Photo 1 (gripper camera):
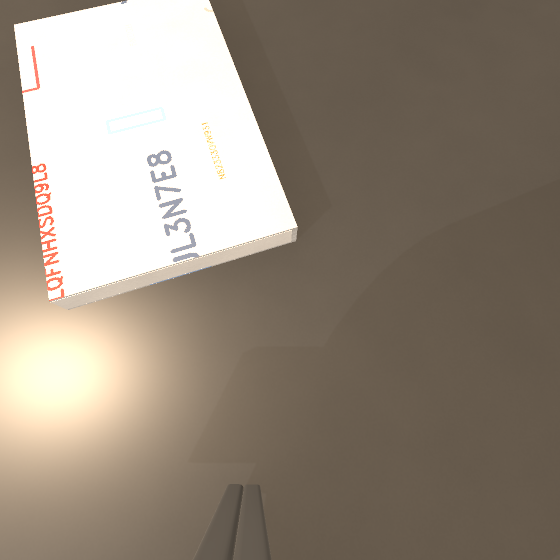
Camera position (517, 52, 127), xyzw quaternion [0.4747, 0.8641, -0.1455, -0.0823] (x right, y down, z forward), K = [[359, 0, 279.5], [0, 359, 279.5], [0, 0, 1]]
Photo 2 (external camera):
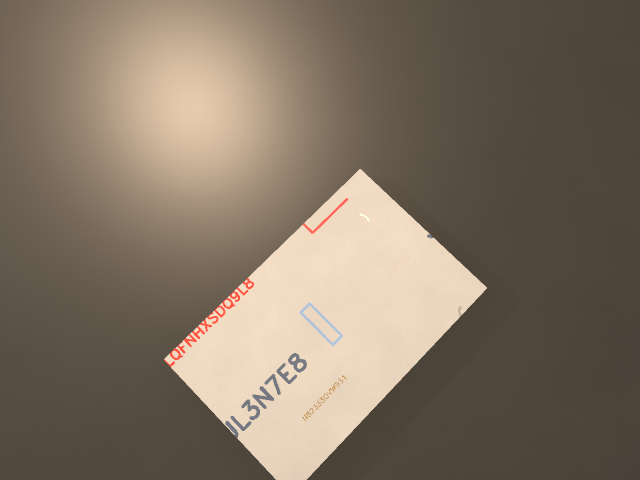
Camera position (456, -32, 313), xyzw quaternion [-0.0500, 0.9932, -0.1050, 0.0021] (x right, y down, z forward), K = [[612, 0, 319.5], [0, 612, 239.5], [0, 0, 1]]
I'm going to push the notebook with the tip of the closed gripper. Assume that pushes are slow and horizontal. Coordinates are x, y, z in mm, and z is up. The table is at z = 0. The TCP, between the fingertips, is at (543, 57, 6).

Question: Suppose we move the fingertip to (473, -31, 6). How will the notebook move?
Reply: It slides along with almost no turn.
